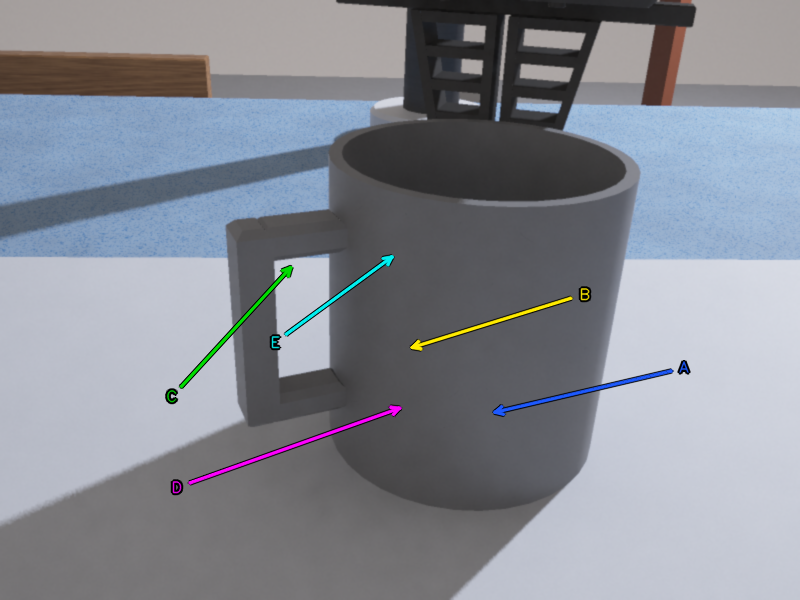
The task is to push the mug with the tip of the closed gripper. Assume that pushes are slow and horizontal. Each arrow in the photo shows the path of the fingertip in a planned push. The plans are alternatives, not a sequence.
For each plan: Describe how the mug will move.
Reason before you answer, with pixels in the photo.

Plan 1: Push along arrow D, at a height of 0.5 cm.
Center of mass: (450, 323)
Path: (190, 482) to (399, 408)
Looking along the push, its line passes 0.8 cm left of the center of mass.
Pushing on the left turns it clockwise.
Answer: It slides, and turns clockwise by about 20° (seen from above).

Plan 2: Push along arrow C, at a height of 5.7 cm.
Center of mass: (450, 323)
Path: (181, 386) to (290, 267)
Looking along the push, its line passes 4.2 cm left of the center of mass.
Pushing on the left turns it clockwise.
Answer: It slides, and turns clockwise by about 25° (seen from above).

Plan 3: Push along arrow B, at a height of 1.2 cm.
Center of mass: (450, 323)
Path: (570, 298) to (412, 347)
Looking along the push, its line passes 2.8 cm right of the center of mass.
Pushing on the right turns it counterclockwise.
Answer: It slides, and turns counterclockwise by about 20° (seen from above).
